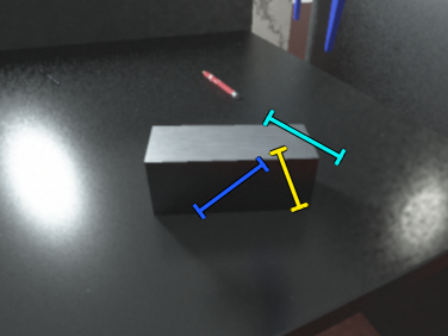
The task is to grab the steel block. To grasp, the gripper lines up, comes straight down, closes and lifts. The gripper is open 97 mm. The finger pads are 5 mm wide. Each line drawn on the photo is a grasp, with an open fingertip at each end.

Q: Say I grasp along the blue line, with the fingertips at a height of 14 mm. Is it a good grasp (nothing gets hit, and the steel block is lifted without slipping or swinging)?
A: No
